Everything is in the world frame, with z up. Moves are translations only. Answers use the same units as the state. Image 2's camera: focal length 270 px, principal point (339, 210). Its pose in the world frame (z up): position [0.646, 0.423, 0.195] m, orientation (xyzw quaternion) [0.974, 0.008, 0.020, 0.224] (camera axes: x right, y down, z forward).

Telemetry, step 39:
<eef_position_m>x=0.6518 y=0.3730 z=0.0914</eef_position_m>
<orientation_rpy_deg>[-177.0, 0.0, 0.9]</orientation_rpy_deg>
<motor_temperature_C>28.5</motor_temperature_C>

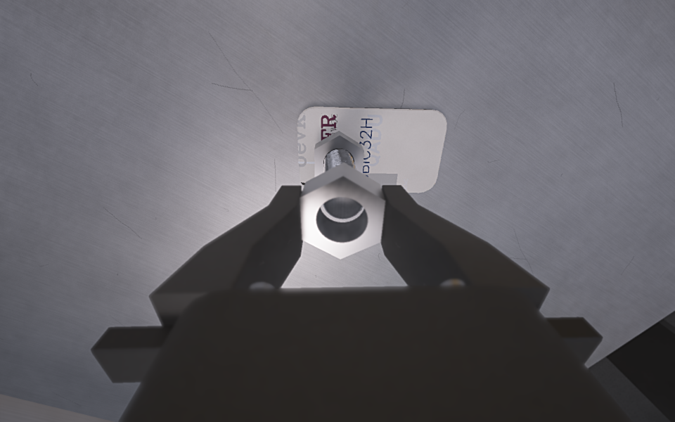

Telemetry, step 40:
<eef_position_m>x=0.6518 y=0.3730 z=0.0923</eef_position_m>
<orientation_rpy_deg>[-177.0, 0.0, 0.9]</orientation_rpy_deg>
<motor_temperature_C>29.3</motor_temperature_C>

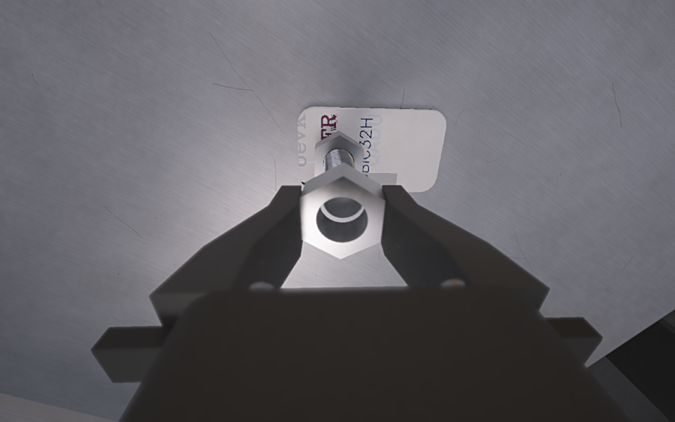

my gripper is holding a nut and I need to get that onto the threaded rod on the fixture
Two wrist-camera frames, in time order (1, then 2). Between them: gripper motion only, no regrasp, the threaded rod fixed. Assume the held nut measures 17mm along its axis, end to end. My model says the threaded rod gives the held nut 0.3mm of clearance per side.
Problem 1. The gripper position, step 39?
x=0.6518 y=0.3730 z=0.0914
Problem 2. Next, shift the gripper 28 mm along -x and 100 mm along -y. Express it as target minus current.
x=-0.0280 y=-0.1000 z=0.0000
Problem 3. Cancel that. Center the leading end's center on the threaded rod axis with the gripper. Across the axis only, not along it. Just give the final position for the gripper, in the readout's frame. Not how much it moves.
x=0.6524 y=0.3723 z=0.0923
